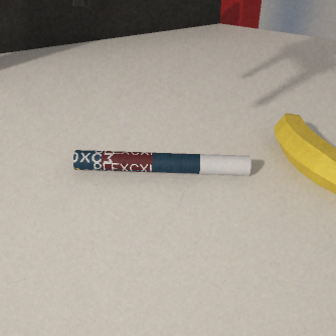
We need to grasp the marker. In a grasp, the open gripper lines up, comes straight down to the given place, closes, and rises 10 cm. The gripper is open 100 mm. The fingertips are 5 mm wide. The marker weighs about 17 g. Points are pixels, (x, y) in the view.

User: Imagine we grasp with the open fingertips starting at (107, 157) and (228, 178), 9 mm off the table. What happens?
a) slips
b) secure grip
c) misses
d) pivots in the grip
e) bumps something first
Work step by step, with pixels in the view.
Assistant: Way in: a finger hits the marker at (104, 151).
Answer: e
